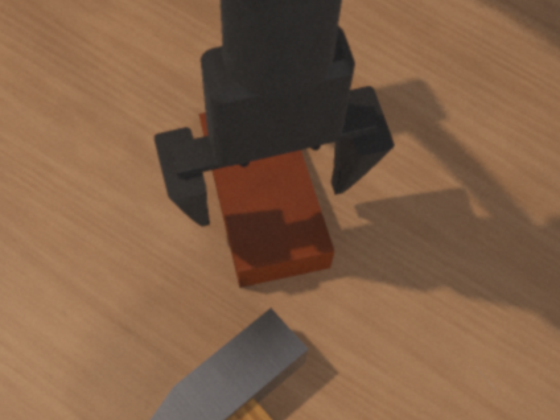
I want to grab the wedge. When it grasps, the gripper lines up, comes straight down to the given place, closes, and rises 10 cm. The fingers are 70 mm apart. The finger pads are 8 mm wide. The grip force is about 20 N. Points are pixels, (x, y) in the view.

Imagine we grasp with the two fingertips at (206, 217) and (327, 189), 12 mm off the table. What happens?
It's held firmly, and lifts cleanly.
